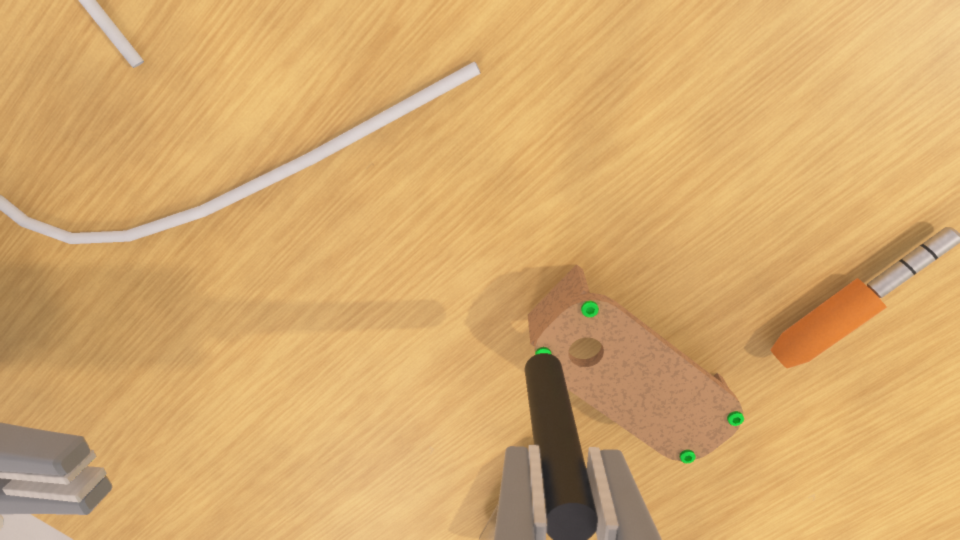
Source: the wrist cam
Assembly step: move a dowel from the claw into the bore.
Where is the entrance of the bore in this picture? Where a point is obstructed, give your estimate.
x=586, y=352

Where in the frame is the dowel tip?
x=543, y=369

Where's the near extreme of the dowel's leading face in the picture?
x=540, y=353

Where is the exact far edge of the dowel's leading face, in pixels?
x=546, y=384

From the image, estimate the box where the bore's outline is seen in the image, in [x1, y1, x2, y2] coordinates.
[568, 337, 603, 367]

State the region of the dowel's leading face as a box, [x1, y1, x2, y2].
[524, 353, 562, 385]

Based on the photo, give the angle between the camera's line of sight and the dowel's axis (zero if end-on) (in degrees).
32

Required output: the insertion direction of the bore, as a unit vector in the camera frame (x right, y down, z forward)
[0.03, -0.43, 0.90]

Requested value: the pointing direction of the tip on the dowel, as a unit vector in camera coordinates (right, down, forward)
[0.00, -0.38, 0.93]

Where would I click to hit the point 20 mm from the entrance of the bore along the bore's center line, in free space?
x=595, y=390

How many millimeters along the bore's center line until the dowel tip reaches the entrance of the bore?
15.3 mm

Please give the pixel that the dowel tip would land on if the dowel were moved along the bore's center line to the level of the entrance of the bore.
x=540, y=341

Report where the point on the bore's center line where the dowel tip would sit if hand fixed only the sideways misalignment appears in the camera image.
x=592, y=381

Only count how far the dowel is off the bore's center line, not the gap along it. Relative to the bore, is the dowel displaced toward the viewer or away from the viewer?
Toward the viewer

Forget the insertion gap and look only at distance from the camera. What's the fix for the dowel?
Move it away from the camera.

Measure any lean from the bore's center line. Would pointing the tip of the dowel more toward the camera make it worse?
No

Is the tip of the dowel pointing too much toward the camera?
No

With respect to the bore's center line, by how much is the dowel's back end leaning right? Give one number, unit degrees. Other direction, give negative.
2

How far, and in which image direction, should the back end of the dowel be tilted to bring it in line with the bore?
2° to the left
